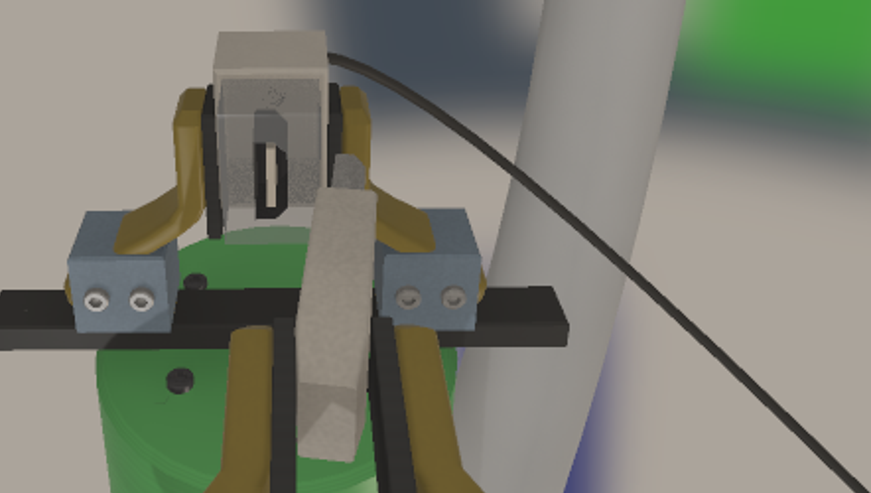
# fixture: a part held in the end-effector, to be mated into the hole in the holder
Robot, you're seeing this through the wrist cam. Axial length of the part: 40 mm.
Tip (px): (349, 191)
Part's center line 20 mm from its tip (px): (340, 288)
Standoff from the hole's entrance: 1 mm
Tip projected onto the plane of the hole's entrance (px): (349, 186)
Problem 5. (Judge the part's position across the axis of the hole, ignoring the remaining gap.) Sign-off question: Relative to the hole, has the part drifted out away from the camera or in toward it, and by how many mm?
Out away from the camera, 1 mm
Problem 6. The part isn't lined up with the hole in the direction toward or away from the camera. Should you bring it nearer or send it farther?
Nearer
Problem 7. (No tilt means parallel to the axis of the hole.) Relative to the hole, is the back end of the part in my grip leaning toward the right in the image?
No
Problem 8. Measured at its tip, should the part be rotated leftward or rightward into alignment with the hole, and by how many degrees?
Leftward, 8°
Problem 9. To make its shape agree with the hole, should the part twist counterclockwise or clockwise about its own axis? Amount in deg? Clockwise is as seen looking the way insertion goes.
0°
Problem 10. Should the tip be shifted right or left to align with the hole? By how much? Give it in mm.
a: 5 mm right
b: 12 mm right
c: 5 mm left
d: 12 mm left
d
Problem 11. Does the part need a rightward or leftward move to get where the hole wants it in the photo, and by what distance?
Leftward, 12 mm
